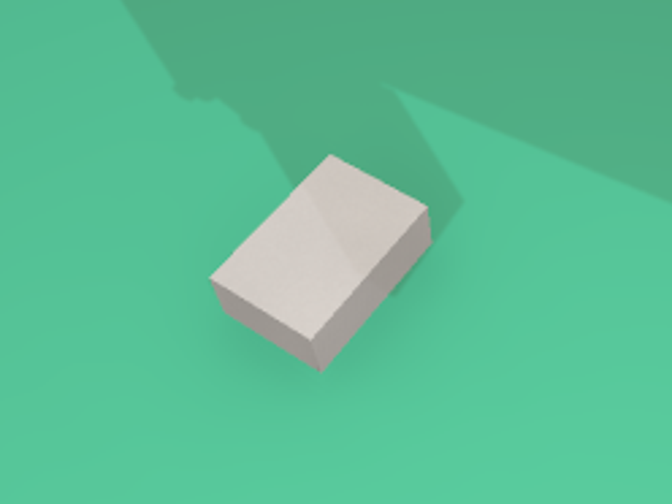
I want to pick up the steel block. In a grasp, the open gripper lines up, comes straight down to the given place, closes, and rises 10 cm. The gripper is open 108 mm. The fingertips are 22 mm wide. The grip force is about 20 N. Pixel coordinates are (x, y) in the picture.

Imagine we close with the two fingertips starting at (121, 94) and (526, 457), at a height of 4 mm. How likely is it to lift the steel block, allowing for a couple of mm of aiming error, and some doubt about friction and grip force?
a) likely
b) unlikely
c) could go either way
a
